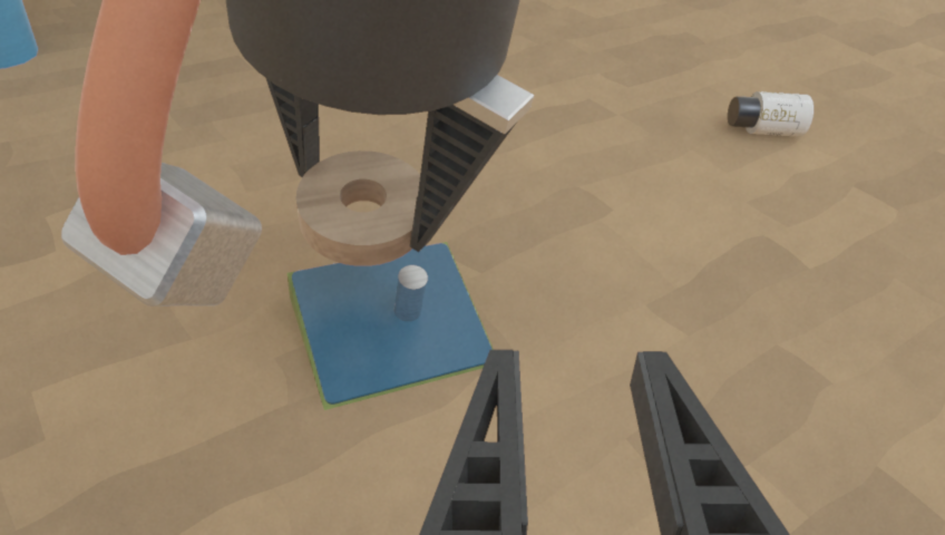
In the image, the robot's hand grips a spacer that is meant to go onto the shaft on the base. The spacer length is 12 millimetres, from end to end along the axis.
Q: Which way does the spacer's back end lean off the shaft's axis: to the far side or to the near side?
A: far side

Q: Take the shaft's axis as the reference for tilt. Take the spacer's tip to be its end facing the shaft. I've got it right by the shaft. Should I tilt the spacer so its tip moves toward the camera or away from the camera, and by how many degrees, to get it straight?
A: Tip away from the camera, 2°
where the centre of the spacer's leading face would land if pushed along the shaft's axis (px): (361, 256)
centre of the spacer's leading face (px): (363, 217)

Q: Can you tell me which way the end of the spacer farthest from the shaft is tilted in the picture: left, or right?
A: Left

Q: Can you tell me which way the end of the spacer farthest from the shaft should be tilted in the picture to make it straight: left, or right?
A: Right
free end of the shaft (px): (413, 277)

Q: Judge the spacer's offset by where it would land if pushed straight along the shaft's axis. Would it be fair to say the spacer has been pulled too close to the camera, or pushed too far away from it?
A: pushed
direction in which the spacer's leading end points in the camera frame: [-0.10, 0.62, 0.78]
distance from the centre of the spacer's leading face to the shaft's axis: 23.4 mm
